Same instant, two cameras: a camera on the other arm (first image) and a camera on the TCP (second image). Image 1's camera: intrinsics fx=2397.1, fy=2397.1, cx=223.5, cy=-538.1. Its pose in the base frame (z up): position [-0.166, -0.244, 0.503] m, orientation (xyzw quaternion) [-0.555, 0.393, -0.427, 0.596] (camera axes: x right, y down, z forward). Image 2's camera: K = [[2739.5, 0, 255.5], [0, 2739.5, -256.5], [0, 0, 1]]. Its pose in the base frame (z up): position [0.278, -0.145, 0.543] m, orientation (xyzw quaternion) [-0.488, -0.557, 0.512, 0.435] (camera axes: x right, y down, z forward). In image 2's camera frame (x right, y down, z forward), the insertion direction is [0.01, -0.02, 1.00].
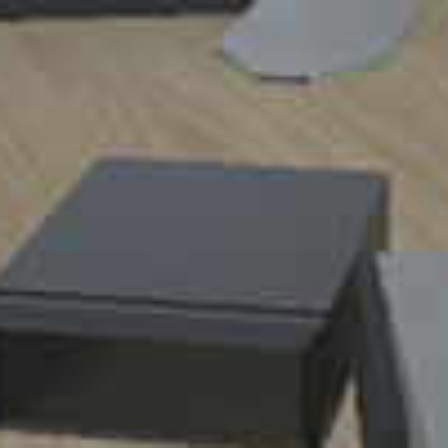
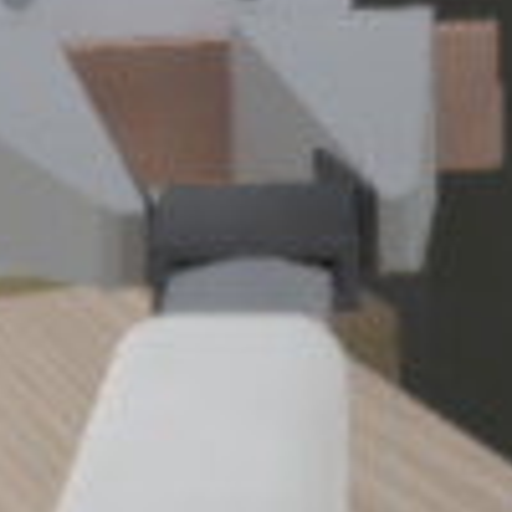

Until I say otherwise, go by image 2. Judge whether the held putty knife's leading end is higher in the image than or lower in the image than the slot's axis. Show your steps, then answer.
Tip at [254, 262], slot at [254, 277]
Gap along the axis ≈ 18.4 mm
Pushed straight in, it lands at [256, 225]
Its miss has a component of 52.3 px toward the top of the picture
Scale that way ≈ 9.63 px/mm
Offset = 52.3 / 9.63 = 5.4 mm
Answer: Higher

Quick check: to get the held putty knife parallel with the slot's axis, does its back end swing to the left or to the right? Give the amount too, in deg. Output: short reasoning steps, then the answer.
Tip at [254, 262]
50 mm back along its center line: [229, 397]
If it were straight, that would be at [249, 396]
The difference has a component of 20.5 px to the left
At about 12.74 px/mm, that's 20.5 / 12.74 = 1.6 mm
Its back end leans asin(1.6 / 50) = 2° that way, so its tip points to the right
Answer: Right, 2°
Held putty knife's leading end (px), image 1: [282, 79]
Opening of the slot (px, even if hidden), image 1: [243, 216]
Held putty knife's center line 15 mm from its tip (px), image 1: [317, 36]
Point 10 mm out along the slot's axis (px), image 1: [267, 176]
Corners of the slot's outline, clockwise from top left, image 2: [175, 266], [333, 262], [334, 288], [176, 292]
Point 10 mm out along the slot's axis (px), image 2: [253, 298]
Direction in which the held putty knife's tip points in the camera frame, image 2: [0.04, -0.02, 1.00]
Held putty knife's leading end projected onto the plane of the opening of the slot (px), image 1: [240, 142]
